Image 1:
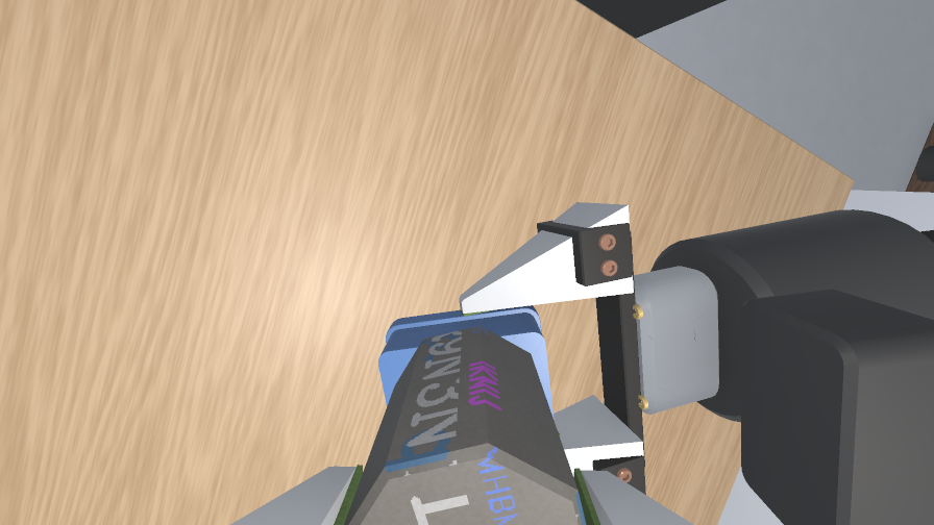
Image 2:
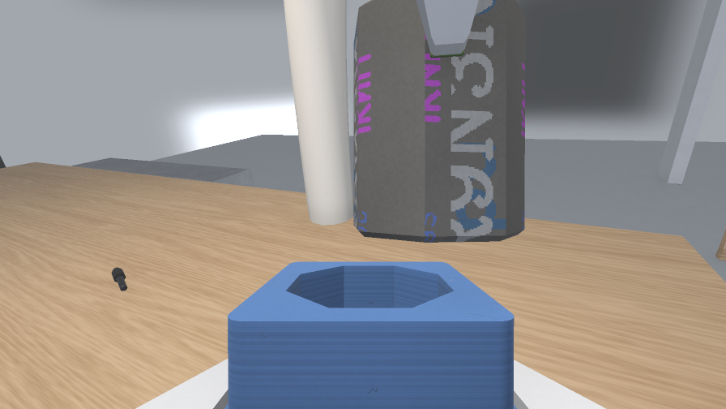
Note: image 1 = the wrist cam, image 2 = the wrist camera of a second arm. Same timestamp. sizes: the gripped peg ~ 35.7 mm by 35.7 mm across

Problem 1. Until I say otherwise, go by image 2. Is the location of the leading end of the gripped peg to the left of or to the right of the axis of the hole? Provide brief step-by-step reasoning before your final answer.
Leading end at (432, 232), hole at (369, 281)
Gap along the axis ≈ 11.8 mm
Pushed straight in, it lands at (432, 283)
Its miss has a component of 63.1 px to the right
Scale that way ≈ 4.29 px/mm
Offset = 63.1 / 4.29 = 14.7 mm
Final answer: right
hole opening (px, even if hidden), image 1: (471, 417)
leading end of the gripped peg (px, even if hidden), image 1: (469, 393)
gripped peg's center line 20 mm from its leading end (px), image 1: (469, 443)
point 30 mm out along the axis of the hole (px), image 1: (471, 496)
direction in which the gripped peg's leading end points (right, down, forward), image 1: [0.00, -0.20, 0.98]
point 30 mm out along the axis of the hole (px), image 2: (369, 154)
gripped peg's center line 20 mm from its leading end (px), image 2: (432, 145)
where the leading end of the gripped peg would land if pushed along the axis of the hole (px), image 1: (469, 371)
